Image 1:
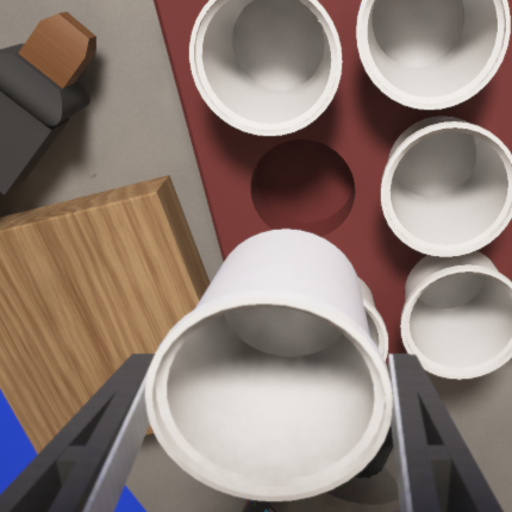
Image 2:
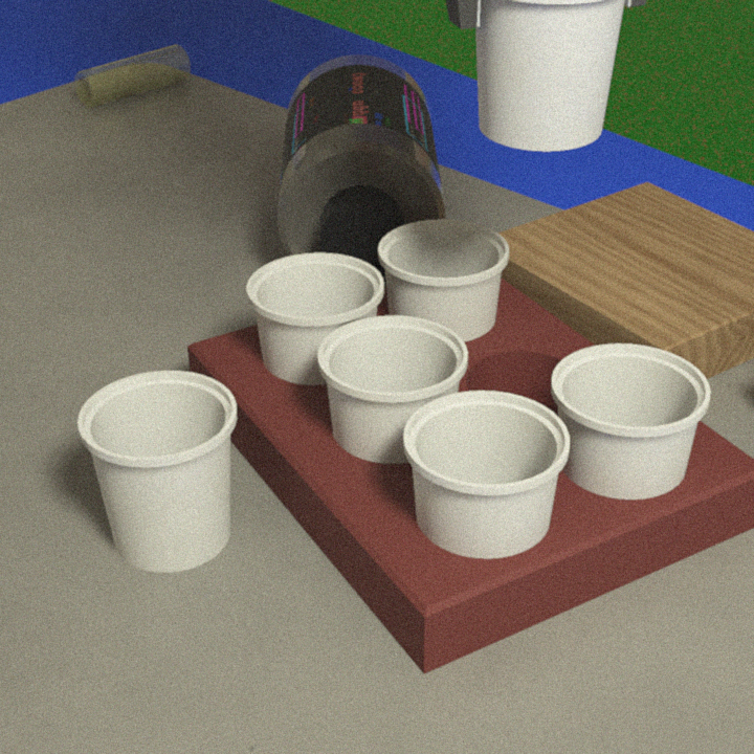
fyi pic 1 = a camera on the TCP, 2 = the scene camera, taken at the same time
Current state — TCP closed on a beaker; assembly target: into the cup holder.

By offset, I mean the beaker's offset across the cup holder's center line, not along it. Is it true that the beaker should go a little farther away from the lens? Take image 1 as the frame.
Yes
